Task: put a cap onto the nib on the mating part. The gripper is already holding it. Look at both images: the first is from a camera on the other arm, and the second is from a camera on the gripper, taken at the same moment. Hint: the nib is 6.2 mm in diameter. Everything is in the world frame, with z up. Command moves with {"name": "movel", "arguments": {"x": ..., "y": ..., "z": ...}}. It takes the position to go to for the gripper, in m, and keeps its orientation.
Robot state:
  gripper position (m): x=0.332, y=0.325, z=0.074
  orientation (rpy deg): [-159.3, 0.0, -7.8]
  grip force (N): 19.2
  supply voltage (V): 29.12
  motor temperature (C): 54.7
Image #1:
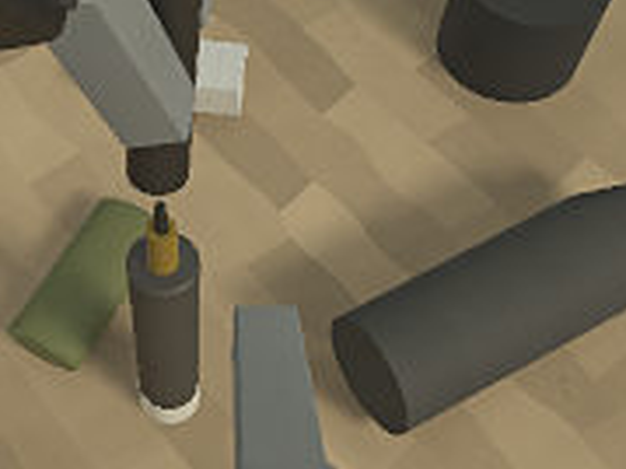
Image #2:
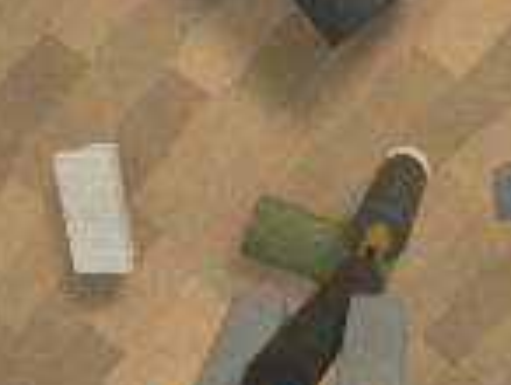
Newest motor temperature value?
54.7 C
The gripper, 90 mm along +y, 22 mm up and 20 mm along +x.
{"name": "movel", "arguments": {"x": 0.352, "y": 0.415, "z": 0.096}}
